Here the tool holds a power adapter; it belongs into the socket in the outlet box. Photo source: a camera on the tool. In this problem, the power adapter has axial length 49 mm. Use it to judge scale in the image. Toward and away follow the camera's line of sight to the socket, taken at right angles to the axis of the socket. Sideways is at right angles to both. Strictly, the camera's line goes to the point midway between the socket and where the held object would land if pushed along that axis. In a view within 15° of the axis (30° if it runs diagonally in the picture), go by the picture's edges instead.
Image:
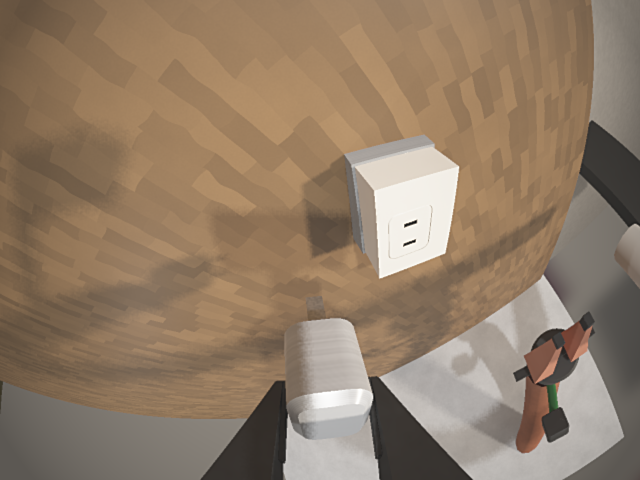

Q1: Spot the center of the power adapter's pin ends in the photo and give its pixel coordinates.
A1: [314, 309]
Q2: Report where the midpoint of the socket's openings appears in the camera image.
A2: [410, 233]
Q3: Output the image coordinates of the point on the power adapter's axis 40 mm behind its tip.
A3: [327, 397]
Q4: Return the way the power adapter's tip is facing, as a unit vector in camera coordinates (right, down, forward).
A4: [-0.11, -0.47, 0.88]
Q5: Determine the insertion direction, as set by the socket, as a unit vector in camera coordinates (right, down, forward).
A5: [-0.25, -0.64, 0.72]
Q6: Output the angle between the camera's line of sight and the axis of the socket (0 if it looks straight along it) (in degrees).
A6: 51.9 degrees
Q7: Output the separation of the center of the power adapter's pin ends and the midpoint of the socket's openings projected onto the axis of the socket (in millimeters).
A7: 22 mm
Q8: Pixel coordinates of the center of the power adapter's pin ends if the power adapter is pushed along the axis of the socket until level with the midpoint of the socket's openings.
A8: [303, 270]
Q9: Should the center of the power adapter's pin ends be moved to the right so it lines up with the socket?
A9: Yes
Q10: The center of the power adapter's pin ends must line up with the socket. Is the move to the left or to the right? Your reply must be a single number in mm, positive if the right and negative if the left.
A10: +52
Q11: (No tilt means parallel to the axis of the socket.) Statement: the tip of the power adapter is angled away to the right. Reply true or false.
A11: true
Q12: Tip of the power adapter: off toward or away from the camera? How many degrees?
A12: Away, 15.4°
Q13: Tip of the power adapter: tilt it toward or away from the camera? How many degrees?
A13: Toward, 15.4°
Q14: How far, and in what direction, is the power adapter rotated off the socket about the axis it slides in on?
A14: 11.4 degrees clockwise
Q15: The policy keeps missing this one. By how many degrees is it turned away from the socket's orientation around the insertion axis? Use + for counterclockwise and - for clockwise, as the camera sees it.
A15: -11.4°
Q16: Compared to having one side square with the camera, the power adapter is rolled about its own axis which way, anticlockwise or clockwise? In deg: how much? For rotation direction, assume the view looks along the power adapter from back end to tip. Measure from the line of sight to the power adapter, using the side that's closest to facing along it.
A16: Clockwise, 2.8 degrees
